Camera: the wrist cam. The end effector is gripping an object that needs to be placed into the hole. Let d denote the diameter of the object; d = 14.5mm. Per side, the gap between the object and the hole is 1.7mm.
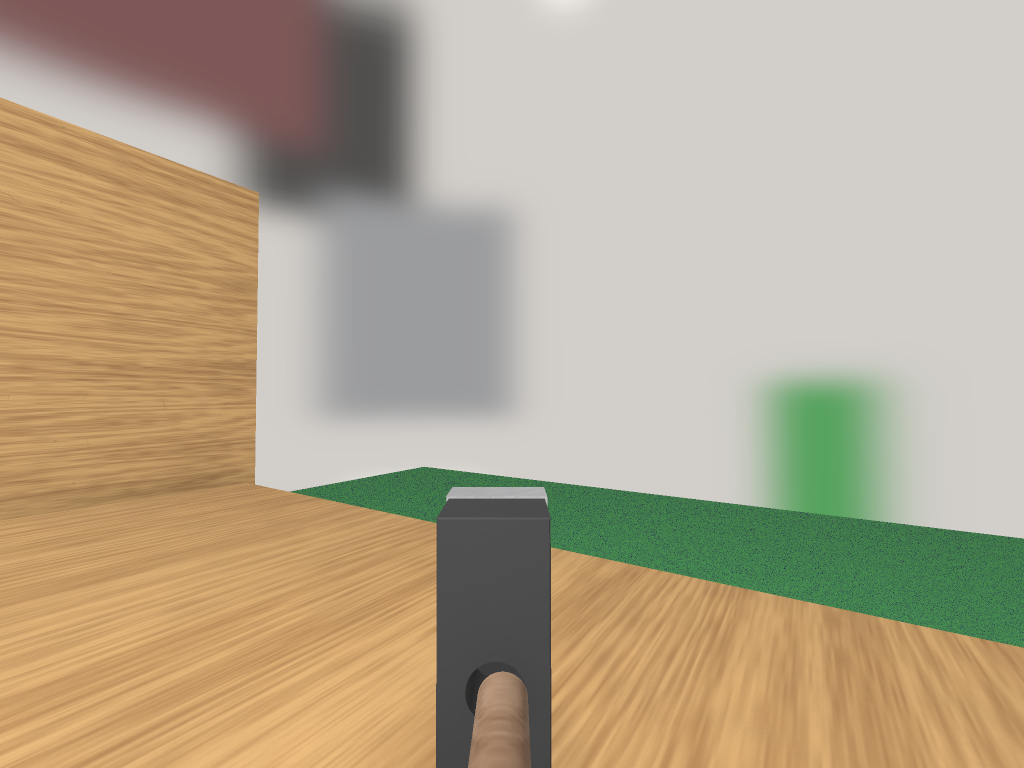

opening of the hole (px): x=495, y=693
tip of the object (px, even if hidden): x=502, y=693
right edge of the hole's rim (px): x=526, y=694
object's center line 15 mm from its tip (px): x=501, y=730
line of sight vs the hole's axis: 33°
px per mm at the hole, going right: 3.4
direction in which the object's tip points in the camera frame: [0.01, 0.06, 1.00]
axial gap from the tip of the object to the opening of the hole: 0.3 mm
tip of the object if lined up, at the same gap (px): x=495, y=693
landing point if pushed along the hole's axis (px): x=502, y=692
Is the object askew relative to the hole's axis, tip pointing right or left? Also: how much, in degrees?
0°
